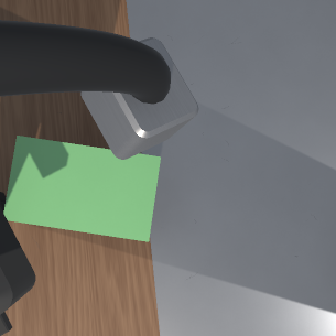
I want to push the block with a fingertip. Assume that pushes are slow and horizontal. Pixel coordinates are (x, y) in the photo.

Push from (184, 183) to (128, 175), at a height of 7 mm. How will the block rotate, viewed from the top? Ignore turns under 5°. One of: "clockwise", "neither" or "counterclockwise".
counterclockwise

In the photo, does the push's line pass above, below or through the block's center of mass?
Above it

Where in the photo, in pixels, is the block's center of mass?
(85, 193)
